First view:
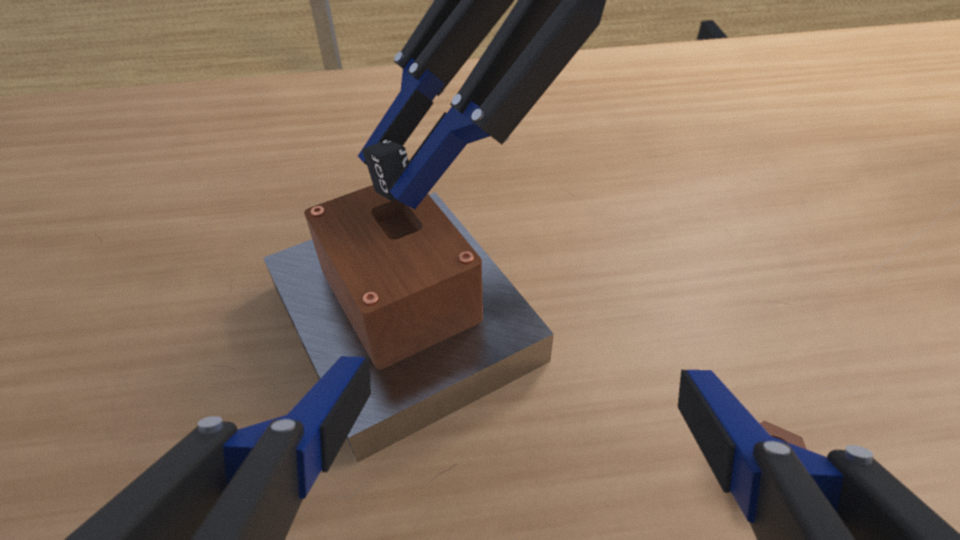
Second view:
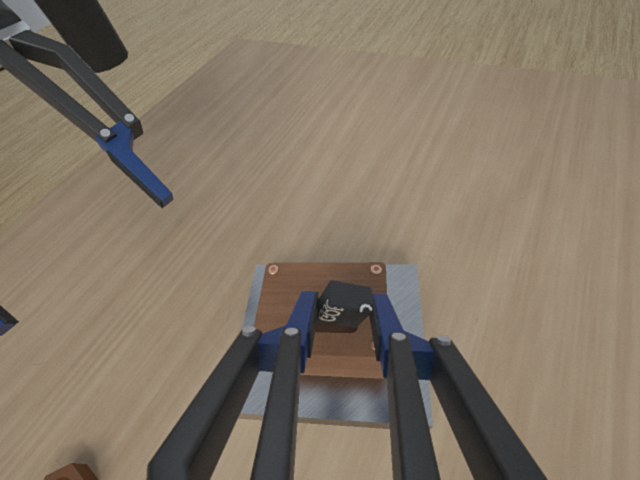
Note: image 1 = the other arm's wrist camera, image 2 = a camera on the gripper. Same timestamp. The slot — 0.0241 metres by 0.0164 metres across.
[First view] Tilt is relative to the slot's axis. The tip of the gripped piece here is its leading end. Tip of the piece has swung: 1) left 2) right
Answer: 2

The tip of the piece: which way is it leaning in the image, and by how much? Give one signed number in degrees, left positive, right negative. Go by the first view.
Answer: -7°

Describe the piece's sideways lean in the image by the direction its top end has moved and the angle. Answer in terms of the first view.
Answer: Left, 7°

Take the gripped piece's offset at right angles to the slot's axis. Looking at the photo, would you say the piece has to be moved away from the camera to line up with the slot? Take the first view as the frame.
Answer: No

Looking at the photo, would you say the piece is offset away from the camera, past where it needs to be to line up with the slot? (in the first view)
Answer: Yes

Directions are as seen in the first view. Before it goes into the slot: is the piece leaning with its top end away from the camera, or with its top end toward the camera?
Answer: away

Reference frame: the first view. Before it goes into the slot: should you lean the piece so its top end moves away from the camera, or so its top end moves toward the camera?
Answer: toward

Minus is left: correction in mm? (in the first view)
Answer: -2 mm

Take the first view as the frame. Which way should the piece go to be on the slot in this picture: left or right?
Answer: left
